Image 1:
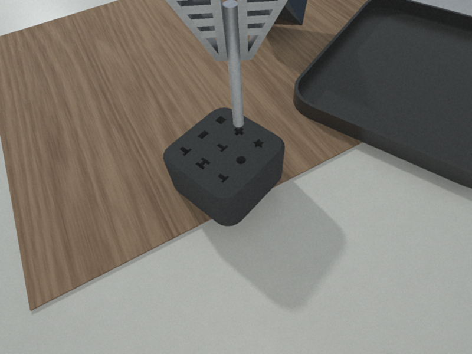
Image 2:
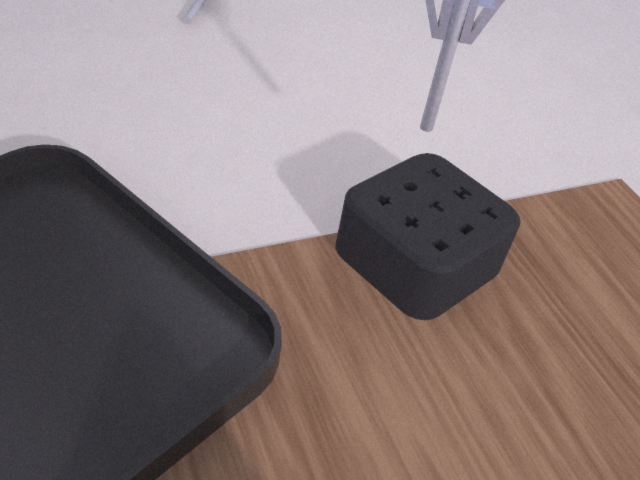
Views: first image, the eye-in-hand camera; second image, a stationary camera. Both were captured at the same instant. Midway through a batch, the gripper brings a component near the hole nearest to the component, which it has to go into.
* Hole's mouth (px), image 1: (241, 159)
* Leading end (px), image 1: (238, 123)
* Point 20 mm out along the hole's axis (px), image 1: (239, 135)
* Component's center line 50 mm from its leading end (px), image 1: (231, 23)
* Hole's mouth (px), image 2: (410, 186)
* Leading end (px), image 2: (426, 127)
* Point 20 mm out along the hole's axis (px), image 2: (421, 146)
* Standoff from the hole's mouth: 29.0 mm
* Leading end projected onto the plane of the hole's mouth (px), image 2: (410, 186)
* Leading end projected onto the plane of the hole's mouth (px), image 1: (241, 159)
